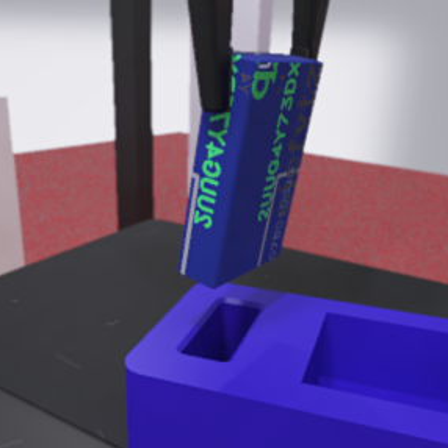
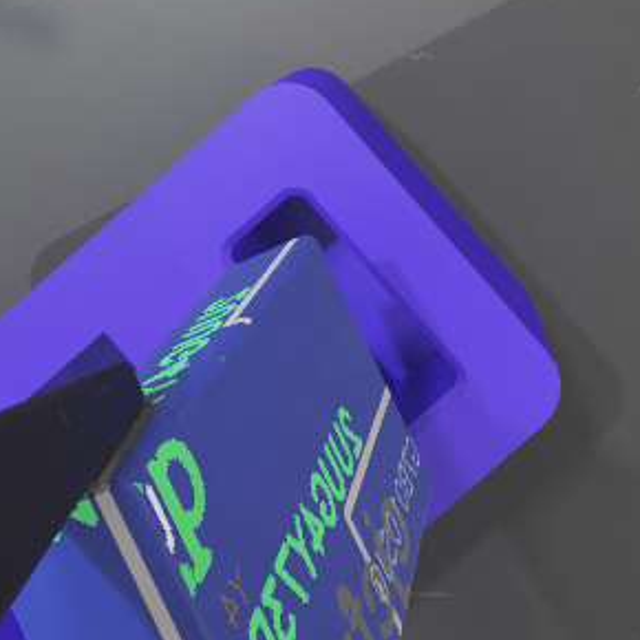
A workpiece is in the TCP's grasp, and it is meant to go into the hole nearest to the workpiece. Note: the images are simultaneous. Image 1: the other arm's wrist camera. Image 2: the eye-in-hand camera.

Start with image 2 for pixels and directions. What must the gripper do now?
Swing the workpiece's rear end 6 degrees to the right and 6 degrees nearer to the camera, pivoting on its tip. Roll it 16 degrees anticlockwise, as seen from its rear end. Shift the workpiece 2.4 mm nearer to the camera. Then slide it straight in.
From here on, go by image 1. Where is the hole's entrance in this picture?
(224, 326)
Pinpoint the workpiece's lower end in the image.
(231, 262)
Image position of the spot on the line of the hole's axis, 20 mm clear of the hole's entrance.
(225, 285)
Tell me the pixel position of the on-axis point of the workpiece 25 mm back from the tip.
(242, 209)
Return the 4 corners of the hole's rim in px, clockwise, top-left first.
(221, 298), (262, 305), (227, 360), (178, 350)
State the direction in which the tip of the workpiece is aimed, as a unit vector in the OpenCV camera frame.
[-0.16, 0.90, 0.41]
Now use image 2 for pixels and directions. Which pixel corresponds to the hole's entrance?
(343, 317)
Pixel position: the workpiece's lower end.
(328, 379)
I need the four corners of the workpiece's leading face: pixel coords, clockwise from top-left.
(224, 272), (312, 233), (432, 487), (344, 521)
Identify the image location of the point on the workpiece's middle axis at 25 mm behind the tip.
(296, 445)
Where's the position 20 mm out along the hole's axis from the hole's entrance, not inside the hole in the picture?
(336, 348)
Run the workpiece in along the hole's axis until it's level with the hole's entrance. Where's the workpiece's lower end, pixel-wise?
(340, 328)
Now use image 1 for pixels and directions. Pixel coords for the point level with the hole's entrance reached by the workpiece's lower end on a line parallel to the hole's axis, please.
(229, 325)
